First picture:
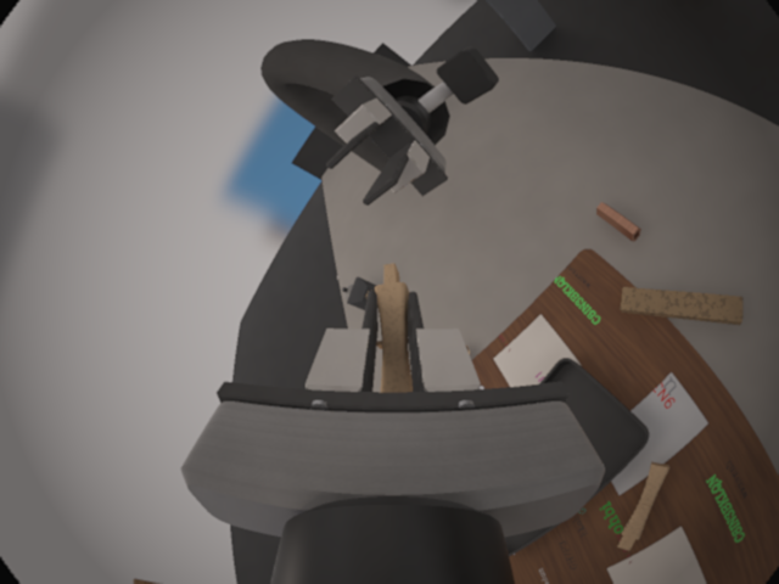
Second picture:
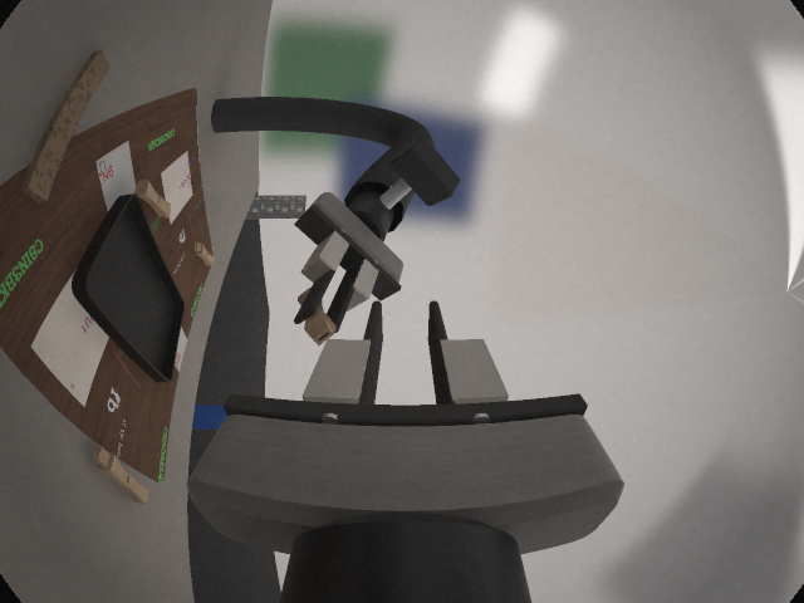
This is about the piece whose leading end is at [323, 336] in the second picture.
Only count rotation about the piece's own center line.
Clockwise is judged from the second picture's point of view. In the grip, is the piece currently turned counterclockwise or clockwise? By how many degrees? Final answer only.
Clockwise, 12°
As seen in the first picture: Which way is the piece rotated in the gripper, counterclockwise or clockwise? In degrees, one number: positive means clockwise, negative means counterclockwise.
-12
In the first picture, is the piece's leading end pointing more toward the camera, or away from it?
Away
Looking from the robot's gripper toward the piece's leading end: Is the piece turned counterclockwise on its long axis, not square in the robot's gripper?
Yes
